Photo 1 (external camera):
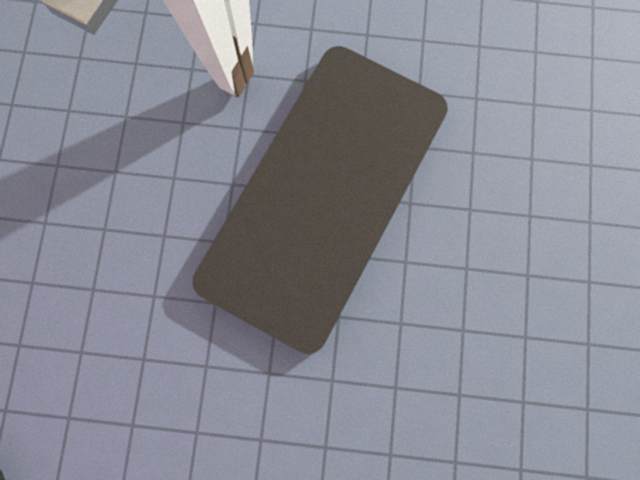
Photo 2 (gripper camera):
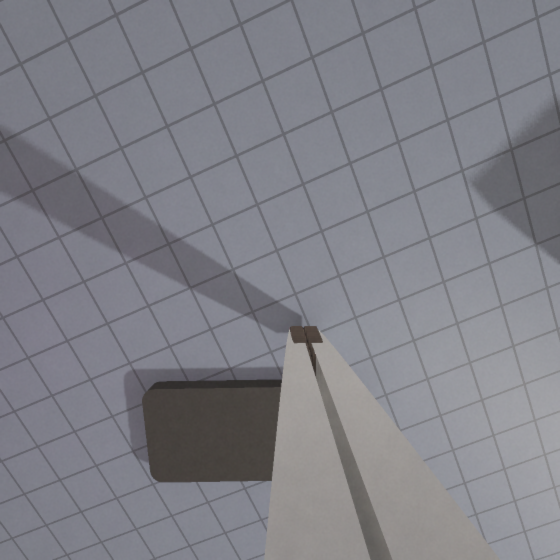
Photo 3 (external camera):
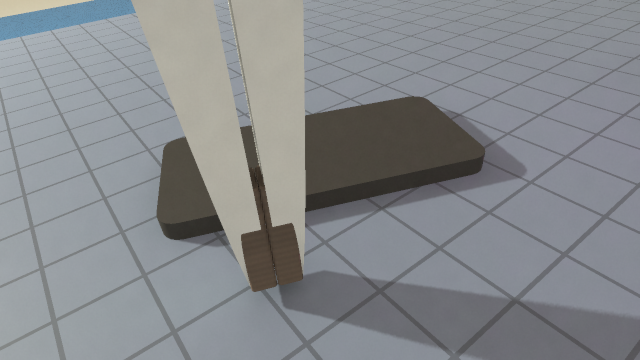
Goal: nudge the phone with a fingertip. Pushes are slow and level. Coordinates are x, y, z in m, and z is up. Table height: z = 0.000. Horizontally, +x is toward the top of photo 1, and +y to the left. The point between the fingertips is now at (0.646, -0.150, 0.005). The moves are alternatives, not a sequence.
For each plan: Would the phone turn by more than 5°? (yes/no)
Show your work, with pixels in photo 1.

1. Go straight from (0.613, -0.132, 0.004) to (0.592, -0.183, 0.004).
Center of mass: (324, 193)
Path: (201, 140) to (299, 180)
Looking along the push, its line passes 0.002 m left of the center of mass.
That leaves almost no lever to turn it.
Answer: no

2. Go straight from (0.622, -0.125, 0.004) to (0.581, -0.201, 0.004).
Center of mass: (324, 193)
Path: (187, 123) to (335, 201)
Looking along the push, its line passes 0.001 m right of the center of mass.
That leaves almost no lever to turn it.
Answer: no

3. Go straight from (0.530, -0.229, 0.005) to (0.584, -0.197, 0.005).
Center of mass: (324, 193)
Path: (393, 302) to (327, 194)
Looking along the push, its line passes 0.001 m right of the center of mass.
That leaves almost no lever to turn it.
Answer: no

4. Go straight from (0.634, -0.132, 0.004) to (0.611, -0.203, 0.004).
Center of mass: (324, 193)
Path: (202, 101) to (338, 143)
Looking along the push, its line passes 0.028 m left of the center of mass.
Pushing on the left turns it clockwise.
Answer: yes

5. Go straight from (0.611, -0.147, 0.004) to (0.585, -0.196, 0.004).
Center of mass: (324, 193)
Path: (230, 143) to (325, 193)
The line of the push goes through the center of mass.
That leaves almost no lever to turn it.
Answer: no
